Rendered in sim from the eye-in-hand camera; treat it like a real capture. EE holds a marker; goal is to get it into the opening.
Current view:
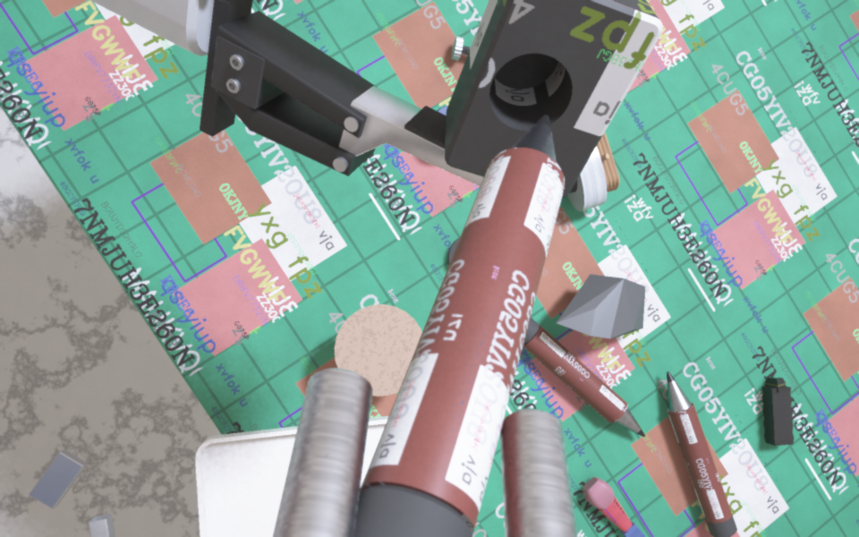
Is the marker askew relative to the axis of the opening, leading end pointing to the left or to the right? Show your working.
Leading end at (545, 117)
50 mm back along its center line: (500, 254)
If it were straight, that would be at (572, 238)
The difference has a component of 74.0 px to the left
At about 5.1 px/mm, that's 74.0 / 5.1 = 14.5 mm
Its tail end leans asin(14.5 / 50) = 17° that way, so its leading end points to the right
Answer: right
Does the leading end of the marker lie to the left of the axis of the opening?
no
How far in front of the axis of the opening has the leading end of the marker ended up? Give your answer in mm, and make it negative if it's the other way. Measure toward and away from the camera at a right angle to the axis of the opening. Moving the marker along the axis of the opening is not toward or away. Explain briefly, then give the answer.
Leading end at (545, 117), opening at (530, 93)
Gap along the axis ≈ 5.3 mm
Pushed straight in, it lands at (543, 108)
Its miss has a component of 17.4 px away from the viewer
Scale that way ≈ 3.55 px/mm
Offset = 17.4 / 3.55 = 4.9 mm
Answer: -4.9
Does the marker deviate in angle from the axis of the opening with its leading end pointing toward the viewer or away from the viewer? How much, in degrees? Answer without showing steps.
3° toward
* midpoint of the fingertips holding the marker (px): (438, 401)
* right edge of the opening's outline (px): (572, 82)
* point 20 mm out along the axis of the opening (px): (538, 131)
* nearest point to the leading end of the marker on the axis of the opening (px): (532, 102)
